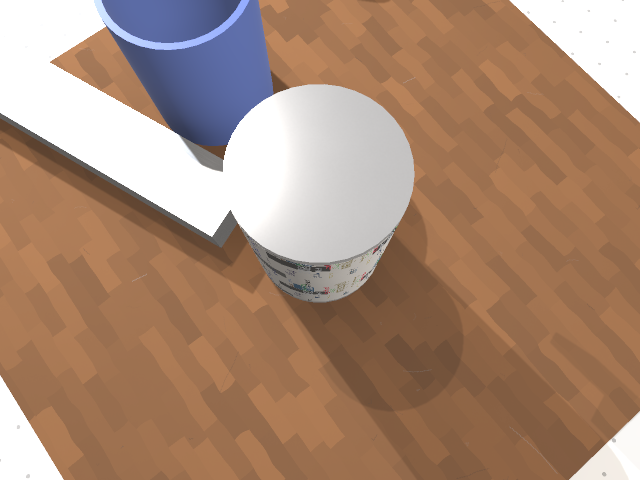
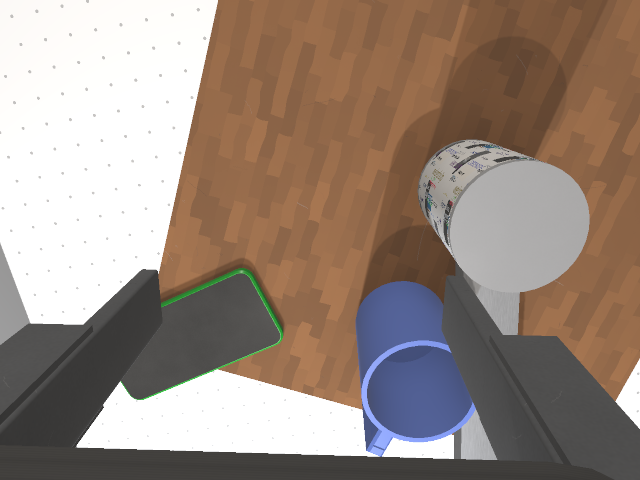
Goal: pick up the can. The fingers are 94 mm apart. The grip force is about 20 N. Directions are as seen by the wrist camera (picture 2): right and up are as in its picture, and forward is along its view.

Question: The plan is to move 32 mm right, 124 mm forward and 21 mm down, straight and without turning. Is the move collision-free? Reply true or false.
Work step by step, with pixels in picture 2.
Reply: Path of the gripper's tip: (301, 299) to (364, 309)
Height above the table: 218 mm to 105 mm
Nothing is in the way.
Answer: true

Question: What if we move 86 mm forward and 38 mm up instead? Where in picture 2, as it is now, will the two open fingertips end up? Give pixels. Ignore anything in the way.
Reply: (215, 201) and (400, 205)

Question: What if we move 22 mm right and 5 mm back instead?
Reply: (225, 298) and (516, 304)
